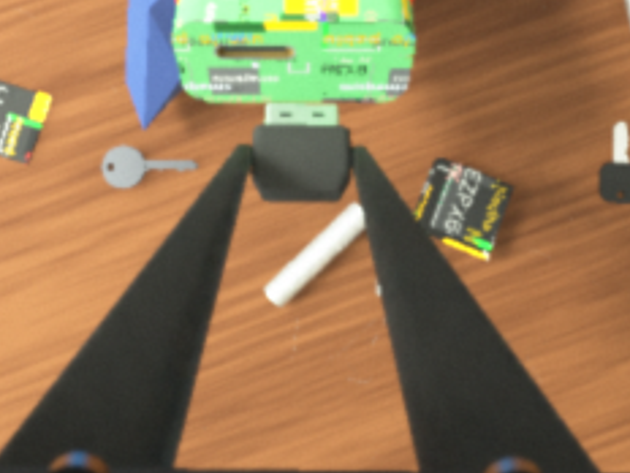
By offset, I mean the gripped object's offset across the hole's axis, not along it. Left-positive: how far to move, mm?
14 mm

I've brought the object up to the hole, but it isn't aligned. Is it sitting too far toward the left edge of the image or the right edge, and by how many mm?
The right edge, 14 mm

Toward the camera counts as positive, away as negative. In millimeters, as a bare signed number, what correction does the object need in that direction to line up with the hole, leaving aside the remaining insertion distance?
14
